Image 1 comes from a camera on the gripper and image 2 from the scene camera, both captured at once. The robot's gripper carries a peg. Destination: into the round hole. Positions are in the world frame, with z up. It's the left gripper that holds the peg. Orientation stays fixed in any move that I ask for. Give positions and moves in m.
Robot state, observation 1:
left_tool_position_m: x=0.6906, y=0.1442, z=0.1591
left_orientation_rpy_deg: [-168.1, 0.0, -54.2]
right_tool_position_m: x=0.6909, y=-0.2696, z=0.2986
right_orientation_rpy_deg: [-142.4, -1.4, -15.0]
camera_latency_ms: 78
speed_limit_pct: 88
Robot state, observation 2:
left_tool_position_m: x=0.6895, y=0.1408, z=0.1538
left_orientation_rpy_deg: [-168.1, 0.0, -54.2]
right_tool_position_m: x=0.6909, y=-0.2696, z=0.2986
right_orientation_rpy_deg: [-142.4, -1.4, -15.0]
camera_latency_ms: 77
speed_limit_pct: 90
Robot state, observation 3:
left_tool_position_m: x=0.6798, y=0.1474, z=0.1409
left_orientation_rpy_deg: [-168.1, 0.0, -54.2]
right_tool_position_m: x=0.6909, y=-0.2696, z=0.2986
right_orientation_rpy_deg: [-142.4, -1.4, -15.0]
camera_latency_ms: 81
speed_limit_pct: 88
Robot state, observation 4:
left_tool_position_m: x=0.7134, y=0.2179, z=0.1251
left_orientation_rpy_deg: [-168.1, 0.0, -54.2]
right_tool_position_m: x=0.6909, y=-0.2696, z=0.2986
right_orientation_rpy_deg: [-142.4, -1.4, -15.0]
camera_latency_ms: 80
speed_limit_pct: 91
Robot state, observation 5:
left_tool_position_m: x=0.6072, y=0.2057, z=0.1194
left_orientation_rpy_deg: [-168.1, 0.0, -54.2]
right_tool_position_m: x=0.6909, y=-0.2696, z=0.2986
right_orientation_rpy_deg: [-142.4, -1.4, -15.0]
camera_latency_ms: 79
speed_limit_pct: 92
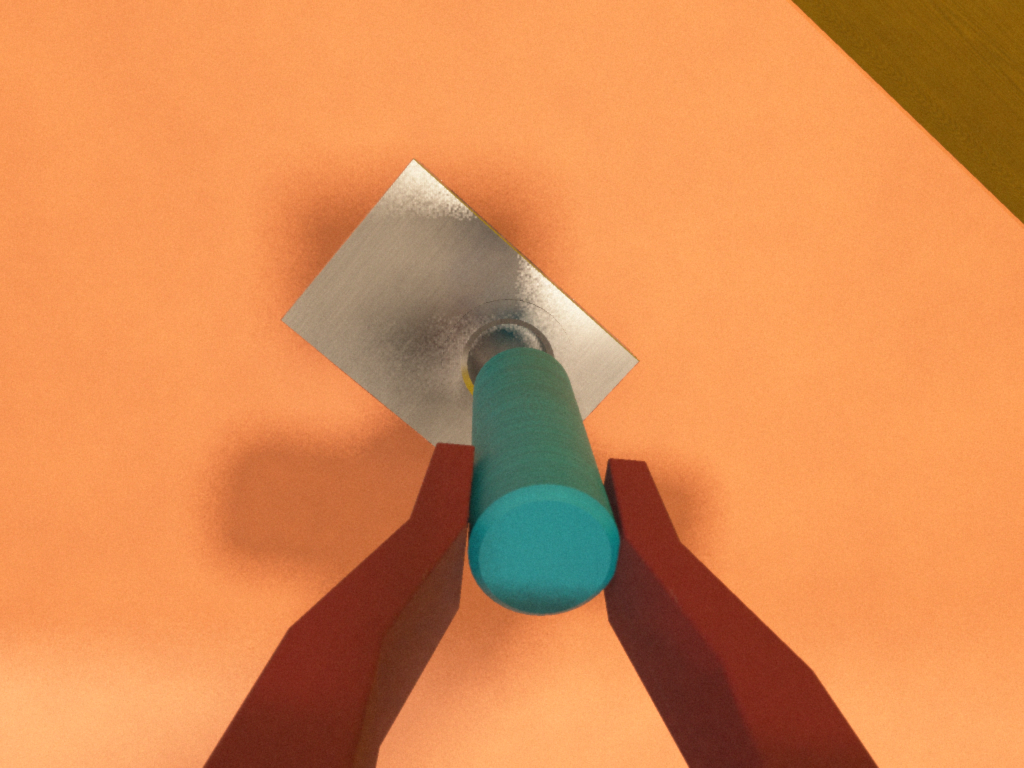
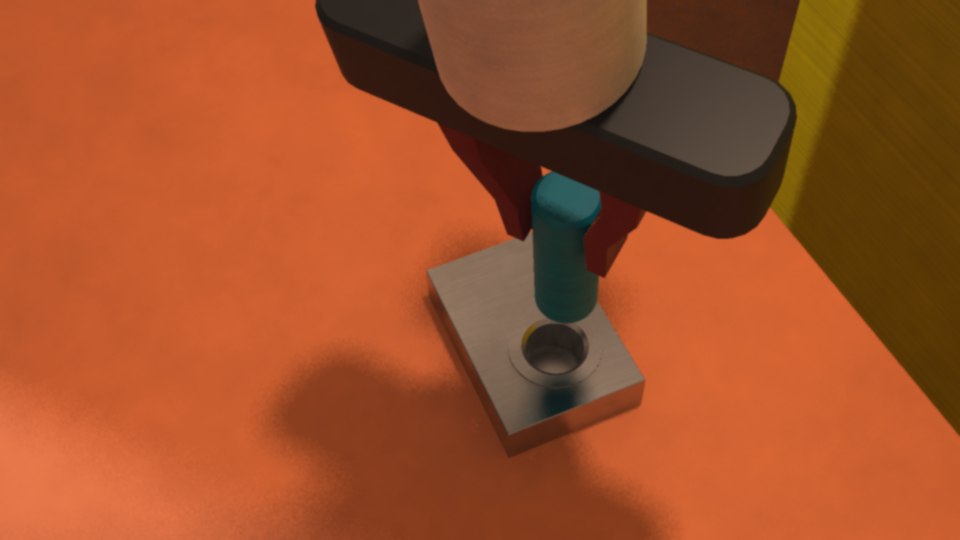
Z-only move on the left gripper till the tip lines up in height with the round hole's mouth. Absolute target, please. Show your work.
Now at x=0.6072, y=0.2057, z=0.1194
Move by x=0.0000, y=0.0000, z=-0.0405
x: 0.6072 + 0.0000 = 0.6072
y: 0.2057 + 0.0000 = 0.2057
z: 0.1194 - 0.0405 = 0.0789
Answer: x=0.6072, y=0.2057, z=0.0789
